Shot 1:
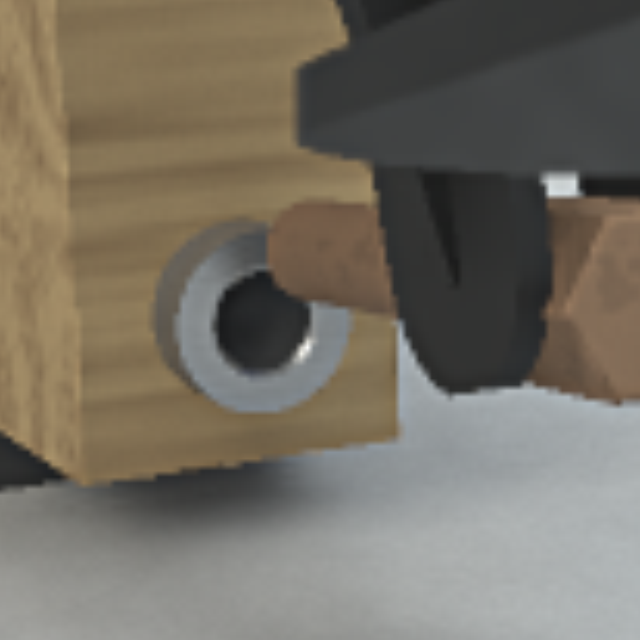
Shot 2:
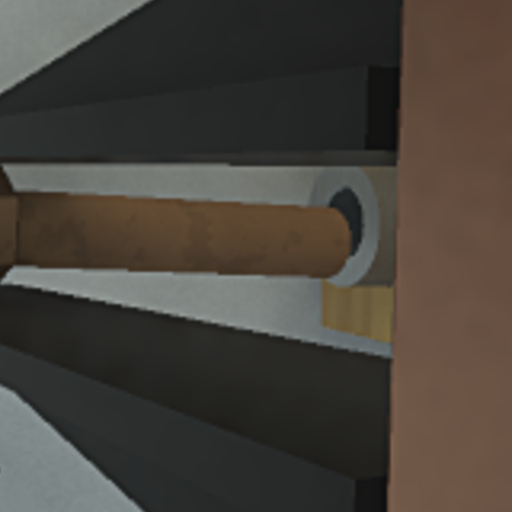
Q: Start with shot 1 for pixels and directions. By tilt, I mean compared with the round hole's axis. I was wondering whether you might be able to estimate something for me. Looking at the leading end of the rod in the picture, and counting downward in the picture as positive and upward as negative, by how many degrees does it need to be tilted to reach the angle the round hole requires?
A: -4°

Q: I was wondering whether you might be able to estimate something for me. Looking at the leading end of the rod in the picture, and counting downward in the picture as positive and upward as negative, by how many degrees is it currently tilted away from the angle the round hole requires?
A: +4°

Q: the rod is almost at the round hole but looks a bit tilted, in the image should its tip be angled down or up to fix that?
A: its tip should be angled up.

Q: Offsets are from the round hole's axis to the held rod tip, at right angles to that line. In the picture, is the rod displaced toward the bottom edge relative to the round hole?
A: No

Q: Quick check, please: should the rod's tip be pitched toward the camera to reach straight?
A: Yes
